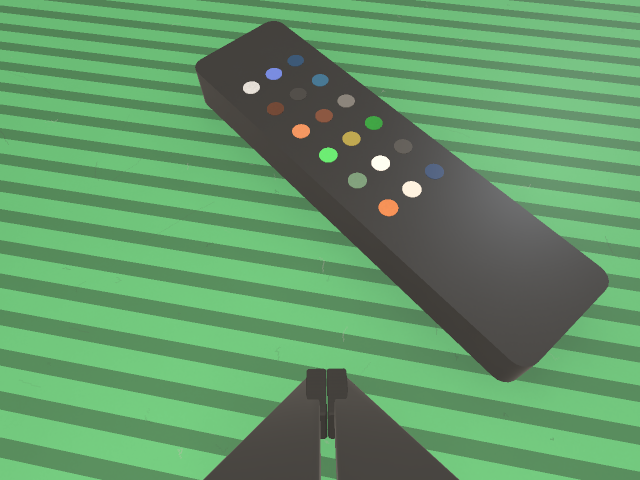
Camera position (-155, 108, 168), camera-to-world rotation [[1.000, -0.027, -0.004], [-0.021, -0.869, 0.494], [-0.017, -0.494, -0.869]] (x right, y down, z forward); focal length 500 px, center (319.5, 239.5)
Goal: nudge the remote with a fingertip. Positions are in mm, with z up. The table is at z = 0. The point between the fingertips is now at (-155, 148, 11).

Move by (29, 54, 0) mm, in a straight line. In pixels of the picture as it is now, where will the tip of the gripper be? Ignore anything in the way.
(401, 227)

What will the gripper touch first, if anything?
The remote
